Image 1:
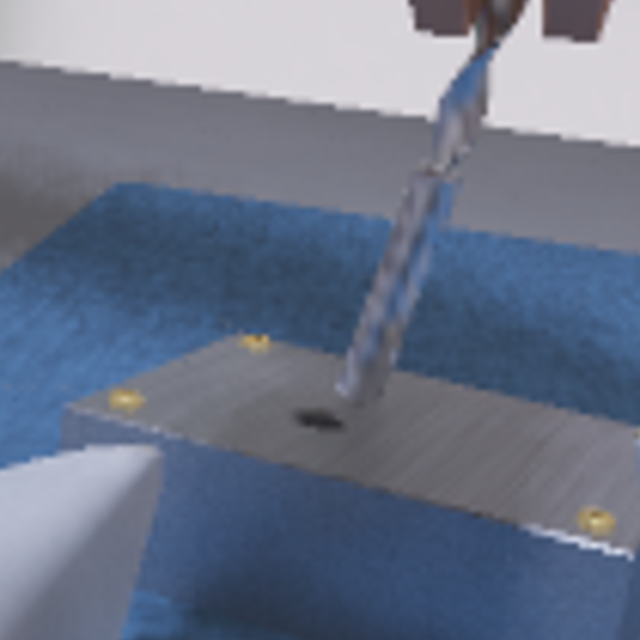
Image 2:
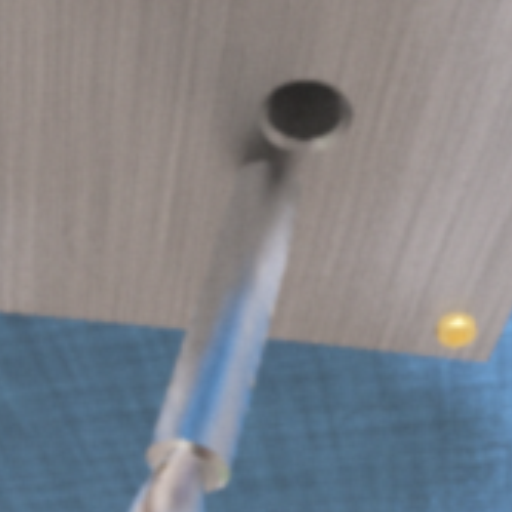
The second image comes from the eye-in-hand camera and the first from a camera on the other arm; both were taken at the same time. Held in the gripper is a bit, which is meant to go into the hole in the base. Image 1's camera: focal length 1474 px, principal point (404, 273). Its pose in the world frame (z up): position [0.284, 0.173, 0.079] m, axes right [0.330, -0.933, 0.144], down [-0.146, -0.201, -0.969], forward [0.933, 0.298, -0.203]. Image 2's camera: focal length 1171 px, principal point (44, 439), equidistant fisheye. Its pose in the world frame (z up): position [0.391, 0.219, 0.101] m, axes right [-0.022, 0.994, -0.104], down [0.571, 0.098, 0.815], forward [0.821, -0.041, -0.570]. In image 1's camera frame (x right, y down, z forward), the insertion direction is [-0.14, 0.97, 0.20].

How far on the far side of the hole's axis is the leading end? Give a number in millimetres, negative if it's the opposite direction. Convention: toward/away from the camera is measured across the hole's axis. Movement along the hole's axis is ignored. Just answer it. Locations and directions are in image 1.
5.7

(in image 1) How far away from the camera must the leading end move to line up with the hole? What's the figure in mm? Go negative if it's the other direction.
-5.7

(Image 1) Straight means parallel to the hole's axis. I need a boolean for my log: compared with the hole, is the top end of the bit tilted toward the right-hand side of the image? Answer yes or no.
yes

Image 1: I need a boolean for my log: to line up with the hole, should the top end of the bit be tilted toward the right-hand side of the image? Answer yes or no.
no

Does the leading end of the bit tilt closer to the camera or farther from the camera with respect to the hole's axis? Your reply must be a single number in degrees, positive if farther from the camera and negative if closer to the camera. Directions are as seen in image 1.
4
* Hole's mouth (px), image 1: (320, 418)
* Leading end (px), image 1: (356, 397)
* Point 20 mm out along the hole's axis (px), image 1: (341, 267)
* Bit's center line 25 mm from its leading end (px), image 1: (420, 223)
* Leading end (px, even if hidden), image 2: (269, 183)
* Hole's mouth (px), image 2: (305, 116)
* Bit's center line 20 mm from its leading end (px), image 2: (223, 346)
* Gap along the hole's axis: 1.7 mm
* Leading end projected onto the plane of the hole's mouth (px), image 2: (268, 171)
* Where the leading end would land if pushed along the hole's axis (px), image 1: (355, 410)
